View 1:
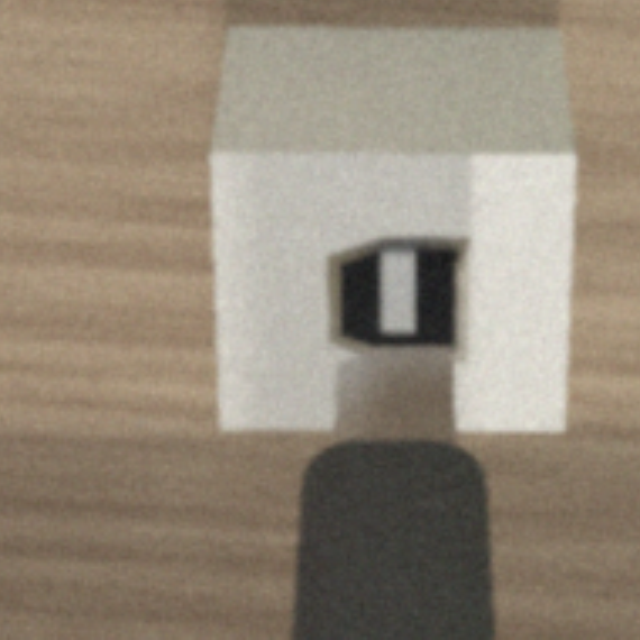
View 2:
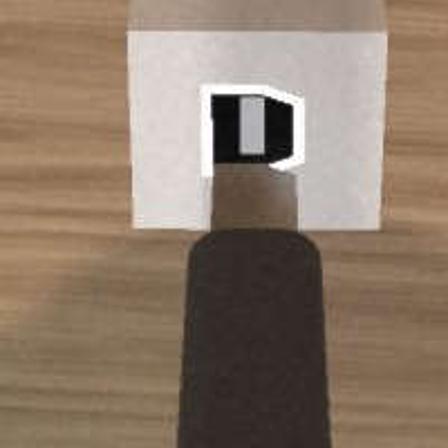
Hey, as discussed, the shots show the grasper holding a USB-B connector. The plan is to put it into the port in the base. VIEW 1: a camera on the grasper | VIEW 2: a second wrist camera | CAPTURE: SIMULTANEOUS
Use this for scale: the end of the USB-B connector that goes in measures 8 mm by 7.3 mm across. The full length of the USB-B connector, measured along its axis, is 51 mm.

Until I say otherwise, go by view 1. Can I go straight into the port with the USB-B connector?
Yes. It's lined up and straight, so guide it straight in.
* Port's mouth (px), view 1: x=398, y=300
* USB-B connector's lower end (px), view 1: x=394, y=396
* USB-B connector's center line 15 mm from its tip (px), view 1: x=394, y=563
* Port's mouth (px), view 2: x=252, y=130
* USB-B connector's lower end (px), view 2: x=254, y=198
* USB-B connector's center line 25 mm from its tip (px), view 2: x=254, y=410
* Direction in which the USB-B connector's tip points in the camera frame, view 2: [0.01, -0.41, 0.91]
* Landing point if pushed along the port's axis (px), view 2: x=255, y=130
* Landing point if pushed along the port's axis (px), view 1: x=395, y=300

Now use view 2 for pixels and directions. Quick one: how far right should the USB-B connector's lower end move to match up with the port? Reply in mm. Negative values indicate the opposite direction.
0
